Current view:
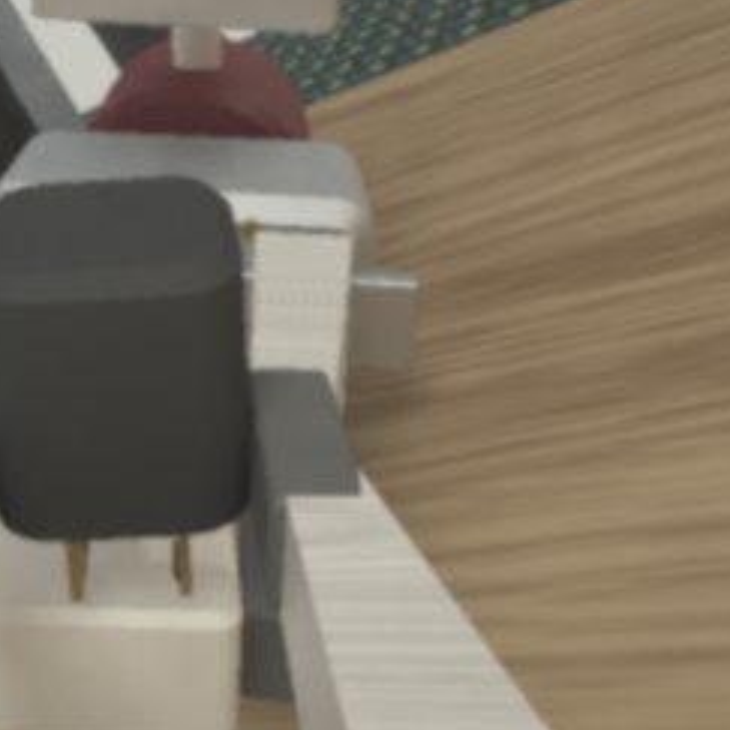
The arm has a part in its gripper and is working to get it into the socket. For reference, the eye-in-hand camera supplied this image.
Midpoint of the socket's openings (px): (130, 559)
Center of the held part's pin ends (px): (131, 580)
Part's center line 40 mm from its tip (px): (107, 287)
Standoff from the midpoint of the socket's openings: 1.2 mm
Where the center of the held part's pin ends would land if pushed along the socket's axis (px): (131, 588)
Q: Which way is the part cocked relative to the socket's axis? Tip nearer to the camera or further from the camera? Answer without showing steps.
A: Further
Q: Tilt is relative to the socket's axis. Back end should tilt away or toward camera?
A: away
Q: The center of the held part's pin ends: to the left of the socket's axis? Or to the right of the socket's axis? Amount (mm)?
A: Right, 0.2 mm
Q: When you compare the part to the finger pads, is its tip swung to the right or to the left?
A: Right
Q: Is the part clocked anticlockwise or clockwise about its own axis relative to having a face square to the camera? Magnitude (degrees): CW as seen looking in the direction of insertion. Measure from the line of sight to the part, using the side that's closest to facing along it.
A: Clockwise, 3°
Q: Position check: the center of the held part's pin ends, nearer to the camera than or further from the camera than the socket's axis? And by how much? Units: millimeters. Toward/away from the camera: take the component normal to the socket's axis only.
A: Nearer, 4.7 mm
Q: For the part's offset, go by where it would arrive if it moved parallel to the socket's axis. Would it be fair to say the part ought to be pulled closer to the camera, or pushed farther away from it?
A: pushed
